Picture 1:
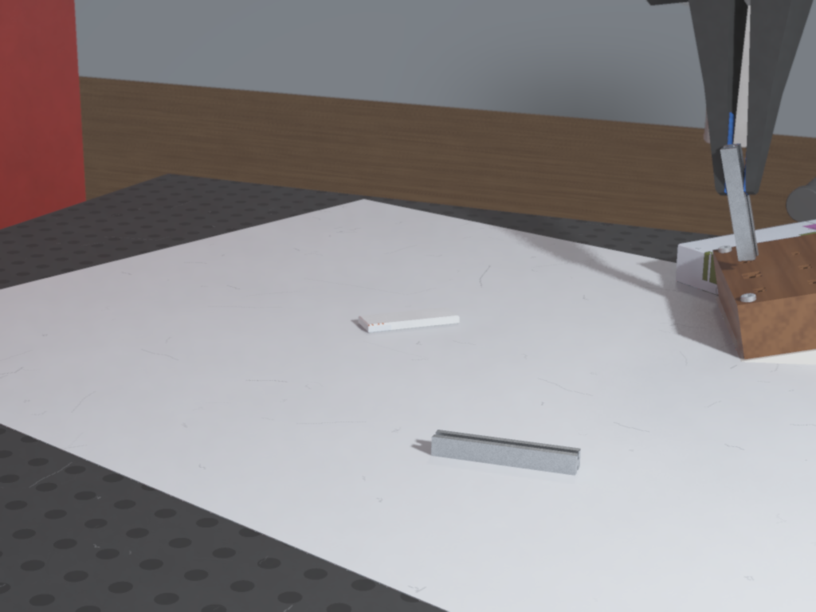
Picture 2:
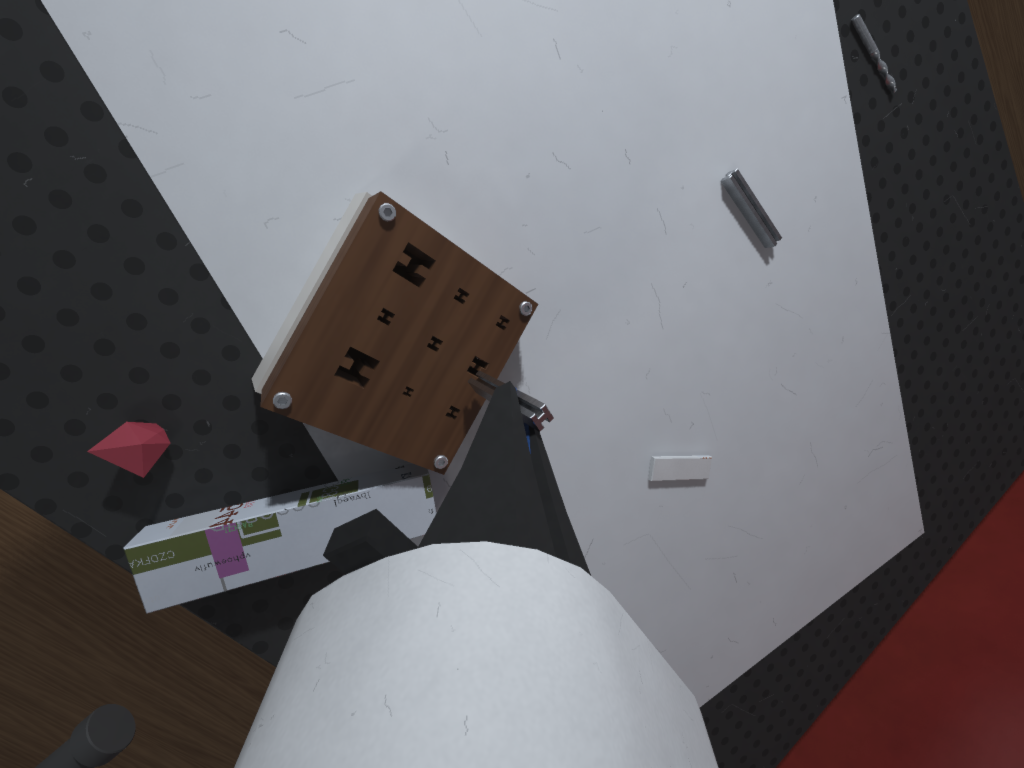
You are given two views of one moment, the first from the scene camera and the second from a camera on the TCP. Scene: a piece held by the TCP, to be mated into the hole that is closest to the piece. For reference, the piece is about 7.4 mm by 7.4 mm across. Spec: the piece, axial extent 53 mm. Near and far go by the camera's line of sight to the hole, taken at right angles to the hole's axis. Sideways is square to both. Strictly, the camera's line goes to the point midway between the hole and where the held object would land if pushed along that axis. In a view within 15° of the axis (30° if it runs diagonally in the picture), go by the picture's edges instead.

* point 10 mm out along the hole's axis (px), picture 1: (749, 254)
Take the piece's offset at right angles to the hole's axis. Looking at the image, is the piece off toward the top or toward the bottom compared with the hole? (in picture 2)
It's off toward the bottom of the image.
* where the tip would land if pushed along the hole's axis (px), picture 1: (750, 271)
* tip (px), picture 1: (748, 258)
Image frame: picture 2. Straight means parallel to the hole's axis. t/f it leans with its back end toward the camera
false
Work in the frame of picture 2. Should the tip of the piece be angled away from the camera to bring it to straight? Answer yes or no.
yes
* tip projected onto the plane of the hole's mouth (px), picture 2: (471, 378)
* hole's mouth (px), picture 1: (751, 275)
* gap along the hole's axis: 6.5 mm
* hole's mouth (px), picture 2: (477, 367)
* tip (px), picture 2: (477, 381)
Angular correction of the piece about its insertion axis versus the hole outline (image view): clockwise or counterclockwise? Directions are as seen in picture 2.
counterclockwise
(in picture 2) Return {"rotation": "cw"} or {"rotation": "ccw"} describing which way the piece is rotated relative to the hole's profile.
{"rotation": "cw"}
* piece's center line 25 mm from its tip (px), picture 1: (740, 206)
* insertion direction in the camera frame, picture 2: [-0.47, -0.25, 0.85]
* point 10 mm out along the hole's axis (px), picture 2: (486, 372)
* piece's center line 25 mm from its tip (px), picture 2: (504, 396)
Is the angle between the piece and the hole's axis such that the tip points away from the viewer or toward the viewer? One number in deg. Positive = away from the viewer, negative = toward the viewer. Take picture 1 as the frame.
+1
